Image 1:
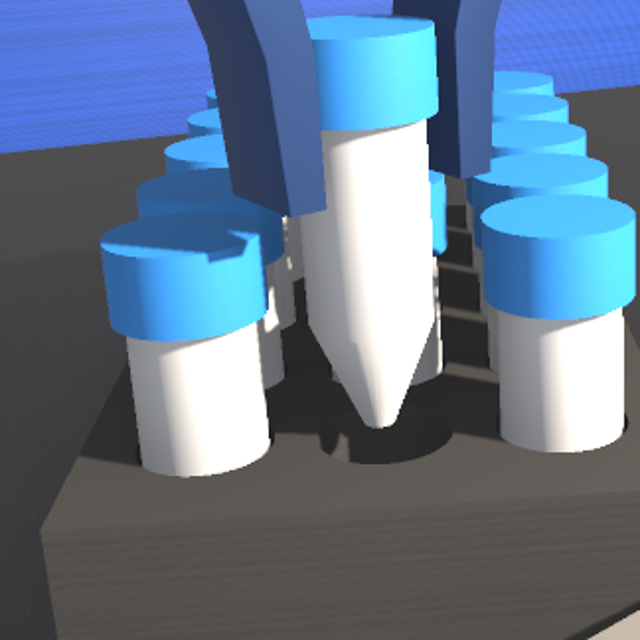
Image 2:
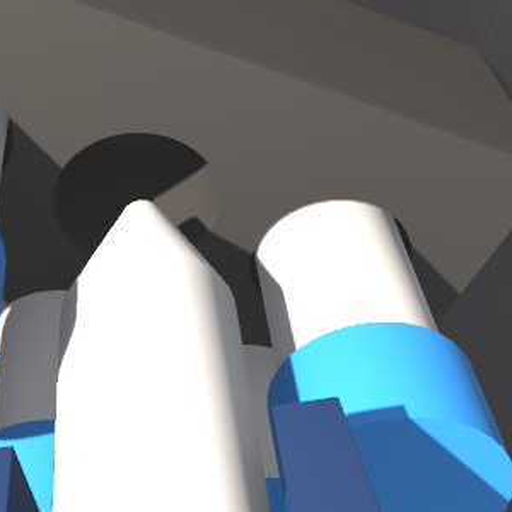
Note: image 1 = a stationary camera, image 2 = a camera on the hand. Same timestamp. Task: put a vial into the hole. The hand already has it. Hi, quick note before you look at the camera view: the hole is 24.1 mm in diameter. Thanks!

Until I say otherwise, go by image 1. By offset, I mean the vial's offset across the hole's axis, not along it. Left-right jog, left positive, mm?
-0.9 mm

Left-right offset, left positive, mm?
0.9 mm

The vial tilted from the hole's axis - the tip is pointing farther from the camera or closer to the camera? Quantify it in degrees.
Farther, 0.1°
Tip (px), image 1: [379, 420]
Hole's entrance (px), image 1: [385, 433]
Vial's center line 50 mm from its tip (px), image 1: [360, 146]
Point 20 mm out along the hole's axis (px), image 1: [378, 328]
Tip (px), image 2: [142, 215]
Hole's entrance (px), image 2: [136, 201]
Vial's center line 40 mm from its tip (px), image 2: [157, 457]
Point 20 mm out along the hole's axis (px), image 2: [141, 302]
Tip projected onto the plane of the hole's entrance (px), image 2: [141, 205]
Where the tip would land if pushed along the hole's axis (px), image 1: [380, 432]
